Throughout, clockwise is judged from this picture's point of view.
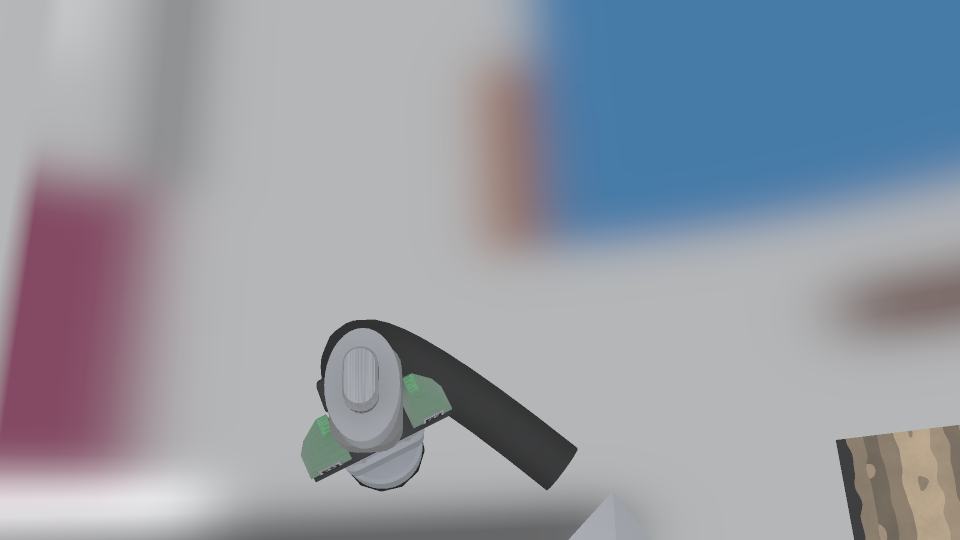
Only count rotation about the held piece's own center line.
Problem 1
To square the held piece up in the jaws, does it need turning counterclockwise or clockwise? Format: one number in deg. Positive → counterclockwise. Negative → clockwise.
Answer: 25
